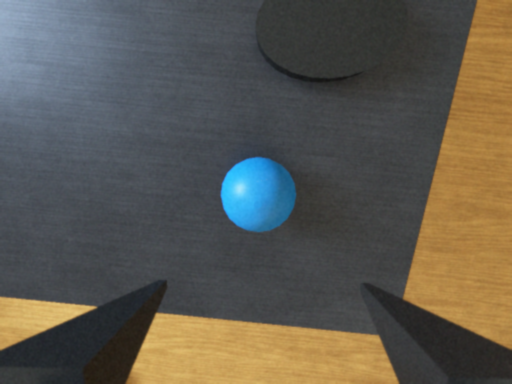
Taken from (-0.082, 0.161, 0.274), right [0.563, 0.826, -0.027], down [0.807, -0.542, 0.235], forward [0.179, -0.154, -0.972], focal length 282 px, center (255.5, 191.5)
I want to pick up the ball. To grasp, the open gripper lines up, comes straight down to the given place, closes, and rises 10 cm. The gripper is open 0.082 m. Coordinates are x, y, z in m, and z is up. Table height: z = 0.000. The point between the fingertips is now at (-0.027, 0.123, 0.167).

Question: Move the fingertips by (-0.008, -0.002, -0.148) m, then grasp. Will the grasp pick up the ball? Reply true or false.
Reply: true

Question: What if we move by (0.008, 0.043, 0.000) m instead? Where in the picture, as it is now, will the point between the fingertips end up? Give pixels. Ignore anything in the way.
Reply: (362, 247)

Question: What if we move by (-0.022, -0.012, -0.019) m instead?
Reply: (216, 241)
